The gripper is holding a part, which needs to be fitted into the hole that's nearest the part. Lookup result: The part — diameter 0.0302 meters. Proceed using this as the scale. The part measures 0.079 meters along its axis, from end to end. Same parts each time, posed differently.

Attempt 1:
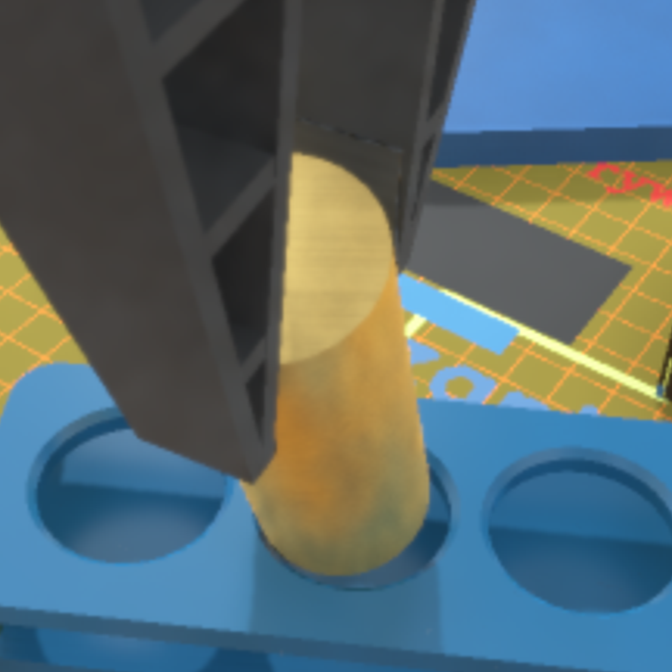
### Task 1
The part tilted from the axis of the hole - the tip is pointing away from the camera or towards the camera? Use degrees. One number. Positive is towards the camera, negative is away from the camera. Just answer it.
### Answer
-18

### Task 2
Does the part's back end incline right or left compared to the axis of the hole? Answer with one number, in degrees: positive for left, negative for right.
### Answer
+7

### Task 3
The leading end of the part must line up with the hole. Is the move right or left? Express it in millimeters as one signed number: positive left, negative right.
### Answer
-2.6

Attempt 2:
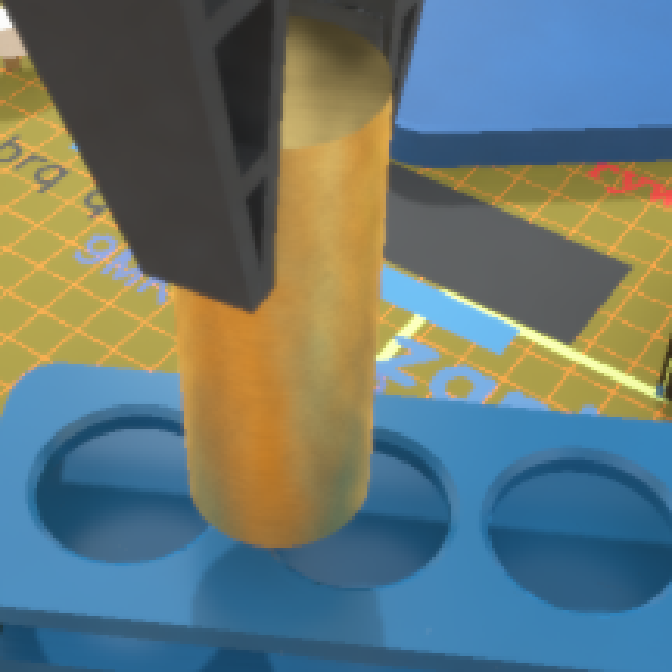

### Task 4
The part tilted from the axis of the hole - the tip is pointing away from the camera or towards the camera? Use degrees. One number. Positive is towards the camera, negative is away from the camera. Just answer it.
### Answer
0

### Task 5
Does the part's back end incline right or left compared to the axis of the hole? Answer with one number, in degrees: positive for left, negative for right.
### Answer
0

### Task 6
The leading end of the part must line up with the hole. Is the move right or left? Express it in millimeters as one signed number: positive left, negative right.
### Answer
-13.3

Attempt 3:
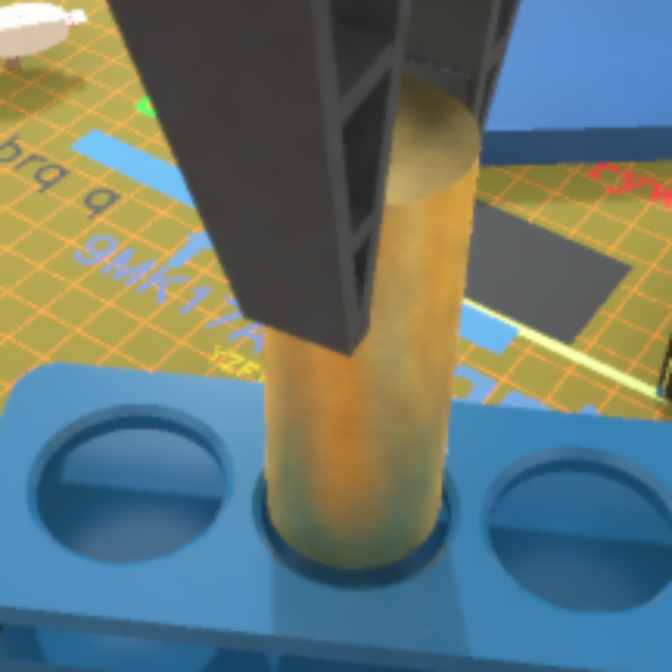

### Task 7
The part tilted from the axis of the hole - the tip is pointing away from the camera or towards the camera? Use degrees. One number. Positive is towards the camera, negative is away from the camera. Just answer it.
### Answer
0

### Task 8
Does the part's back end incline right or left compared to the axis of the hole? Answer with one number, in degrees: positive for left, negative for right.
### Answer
0

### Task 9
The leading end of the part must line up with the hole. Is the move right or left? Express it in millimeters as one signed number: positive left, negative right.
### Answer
-0.5

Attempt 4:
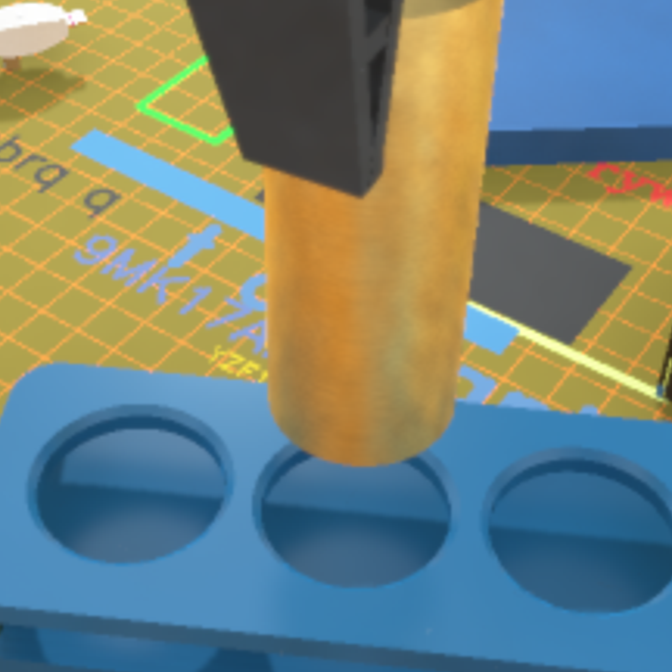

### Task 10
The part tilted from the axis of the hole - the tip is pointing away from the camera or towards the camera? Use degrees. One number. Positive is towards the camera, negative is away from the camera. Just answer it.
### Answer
0

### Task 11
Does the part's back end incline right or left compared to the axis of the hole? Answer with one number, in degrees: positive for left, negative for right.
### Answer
0

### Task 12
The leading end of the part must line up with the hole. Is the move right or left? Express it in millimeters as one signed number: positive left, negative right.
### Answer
0.0

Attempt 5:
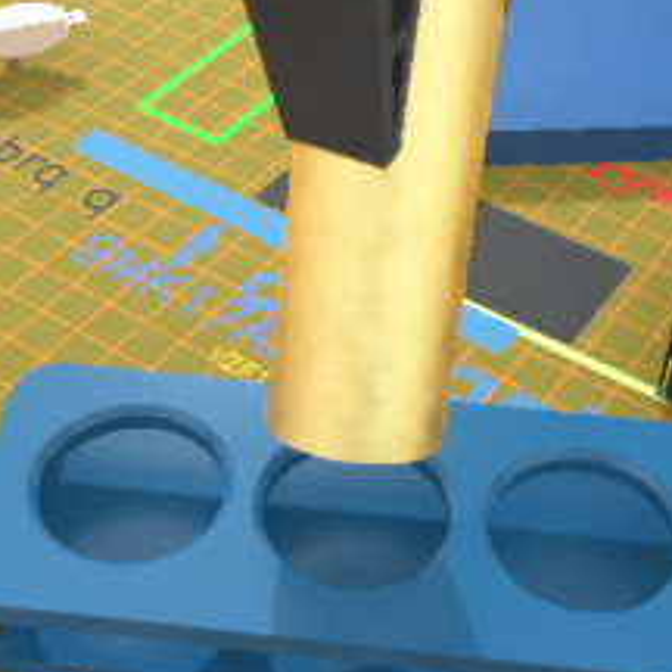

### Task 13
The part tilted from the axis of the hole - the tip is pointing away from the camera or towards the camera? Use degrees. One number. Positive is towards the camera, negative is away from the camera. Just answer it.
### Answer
+29

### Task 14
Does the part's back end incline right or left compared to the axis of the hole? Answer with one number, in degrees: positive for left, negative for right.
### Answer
-4

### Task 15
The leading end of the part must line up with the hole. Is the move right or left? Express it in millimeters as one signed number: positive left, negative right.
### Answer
-1.1

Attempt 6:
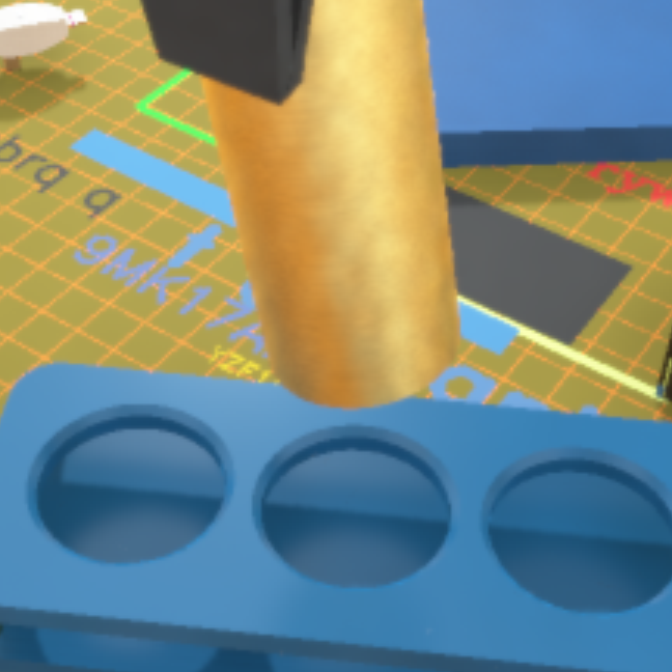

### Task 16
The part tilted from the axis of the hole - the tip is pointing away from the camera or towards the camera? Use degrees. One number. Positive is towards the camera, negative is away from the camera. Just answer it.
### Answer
+3

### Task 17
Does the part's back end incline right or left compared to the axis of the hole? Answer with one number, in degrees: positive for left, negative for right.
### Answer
+10

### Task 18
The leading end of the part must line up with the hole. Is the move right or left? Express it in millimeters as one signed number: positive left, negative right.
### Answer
-0.1

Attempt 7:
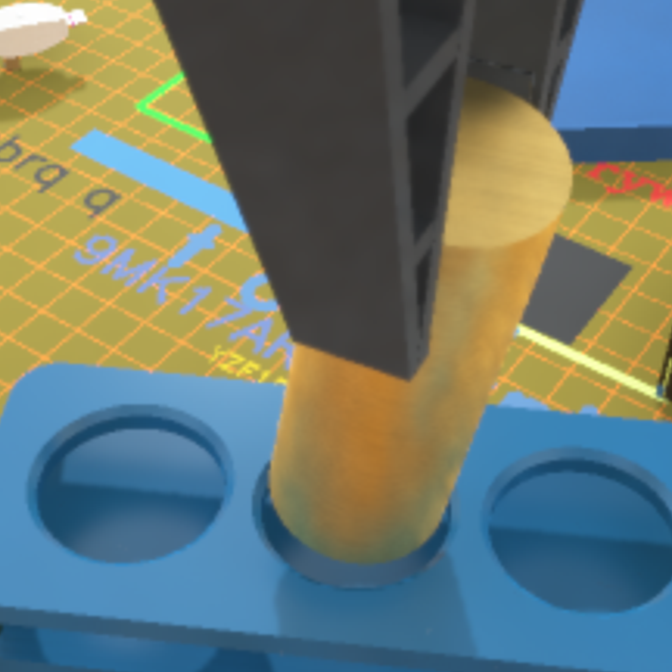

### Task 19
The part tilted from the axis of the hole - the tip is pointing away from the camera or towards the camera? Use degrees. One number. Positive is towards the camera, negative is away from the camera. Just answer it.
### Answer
-7

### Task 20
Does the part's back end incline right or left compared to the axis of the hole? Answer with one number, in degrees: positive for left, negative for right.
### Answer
-7

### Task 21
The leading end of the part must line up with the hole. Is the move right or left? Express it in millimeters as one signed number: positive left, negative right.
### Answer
+0.1

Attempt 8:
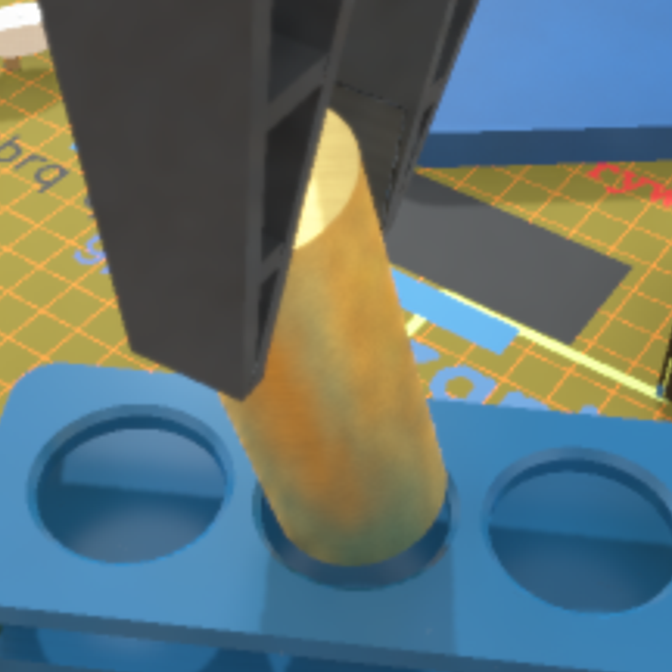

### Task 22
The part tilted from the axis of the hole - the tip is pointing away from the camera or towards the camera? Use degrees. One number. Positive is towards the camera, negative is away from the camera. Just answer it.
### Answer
-9

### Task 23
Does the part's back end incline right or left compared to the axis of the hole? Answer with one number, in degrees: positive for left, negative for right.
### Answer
+12

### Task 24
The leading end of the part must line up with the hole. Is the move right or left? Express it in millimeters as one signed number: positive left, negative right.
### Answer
+0.4
